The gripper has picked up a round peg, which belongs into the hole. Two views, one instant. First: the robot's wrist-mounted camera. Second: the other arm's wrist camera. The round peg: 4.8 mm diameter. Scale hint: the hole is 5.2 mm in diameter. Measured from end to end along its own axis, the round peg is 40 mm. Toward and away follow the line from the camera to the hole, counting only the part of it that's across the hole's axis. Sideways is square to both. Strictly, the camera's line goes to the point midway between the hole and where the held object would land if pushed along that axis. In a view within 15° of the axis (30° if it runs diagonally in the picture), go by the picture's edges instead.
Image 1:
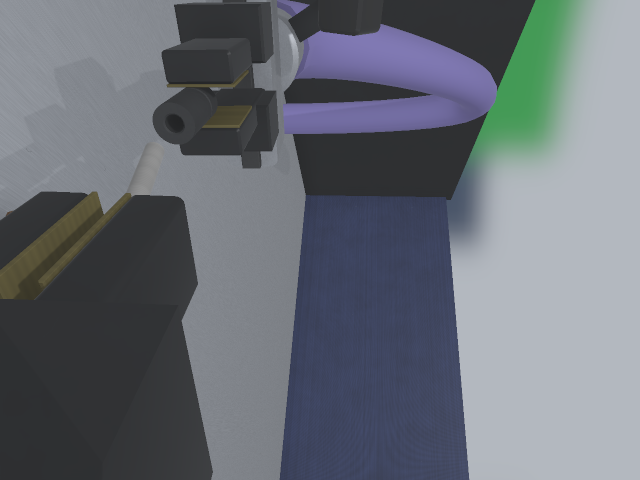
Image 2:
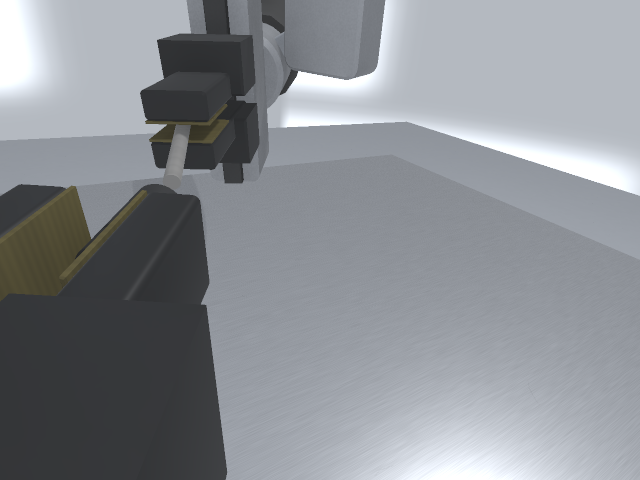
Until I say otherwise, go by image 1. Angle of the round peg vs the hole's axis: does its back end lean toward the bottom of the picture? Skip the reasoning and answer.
Yes
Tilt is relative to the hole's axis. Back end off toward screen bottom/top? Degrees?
Toward screen bottom, 12°
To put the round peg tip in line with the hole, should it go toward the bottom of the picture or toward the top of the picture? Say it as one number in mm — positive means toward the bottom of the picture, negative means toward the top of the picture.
-2.3
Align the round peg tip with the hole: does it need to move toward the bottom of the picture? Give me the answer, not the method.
No
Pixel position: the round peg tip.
[154, 150]
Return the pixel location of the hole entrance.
[173, 124]
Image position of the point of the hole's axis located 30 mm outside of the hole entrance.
[128, 163]
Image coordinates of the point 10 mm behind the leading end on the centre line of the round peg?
[146, 172]
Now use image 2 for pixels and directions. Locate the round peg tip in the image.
[171, 182]
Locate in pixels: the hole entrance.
[160, 206]
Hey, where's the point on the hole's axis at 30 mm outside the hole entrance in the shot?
[196, 161]
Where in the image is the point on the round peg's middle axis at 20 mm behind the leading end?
[178, 149]
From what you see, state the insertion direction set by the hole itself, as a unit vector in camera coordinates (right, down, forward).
[-0.02, 0.53, -0.85]
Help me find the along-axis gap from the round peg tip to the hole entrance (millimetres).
14.9 mm
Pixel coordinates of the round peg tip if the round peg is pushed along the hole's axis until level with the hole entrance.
[150, 207]
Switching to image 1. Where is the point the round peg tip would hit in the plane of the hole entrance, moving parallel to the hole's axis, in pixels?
[174, 132]
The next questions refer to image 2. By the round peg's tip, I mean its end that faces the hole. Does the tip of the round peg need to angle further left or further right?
Further left
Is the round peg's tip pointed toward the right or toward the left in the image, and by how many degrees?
Toward the right, 14°
